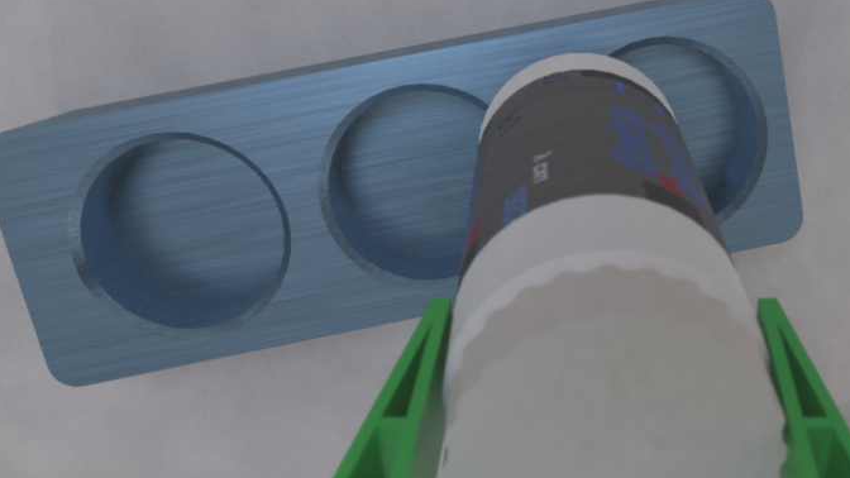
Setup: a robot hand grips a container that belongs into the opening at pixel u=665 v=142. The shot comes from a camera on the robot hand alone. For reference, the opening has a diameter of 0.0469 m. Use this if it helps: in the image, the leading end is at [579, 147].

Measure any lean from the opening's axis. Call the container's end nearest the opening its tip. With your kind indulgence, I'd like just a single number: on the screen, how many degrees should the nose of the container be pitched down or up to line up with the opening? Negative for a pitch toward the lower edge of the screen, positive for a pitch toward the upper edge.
-11°

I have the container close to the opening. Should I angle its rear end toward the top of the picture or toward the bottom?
Top

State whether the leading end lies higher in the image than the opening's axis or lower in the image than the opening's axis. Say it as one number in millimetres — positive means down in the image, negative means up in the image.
-1

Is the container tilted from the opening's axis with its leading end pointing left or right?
Right
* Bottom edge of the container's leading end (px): [579, 228]
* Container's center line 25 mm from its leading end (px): [584, 190]
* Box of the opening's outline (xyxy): [569, 45, 759, 234]
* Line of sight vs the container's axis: 21°
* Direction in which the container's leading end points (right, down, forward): [-0.07, -0.40, 0.91]
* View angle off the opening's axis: 13°
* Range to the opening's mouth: 23.7 cm

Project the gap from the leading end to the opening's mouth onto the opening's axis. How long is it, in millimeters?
Hard to tell when looking along the axis: probably 7 to 32 mm. A look from the side would settle it.
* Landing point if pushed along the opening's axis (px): [575, 138]
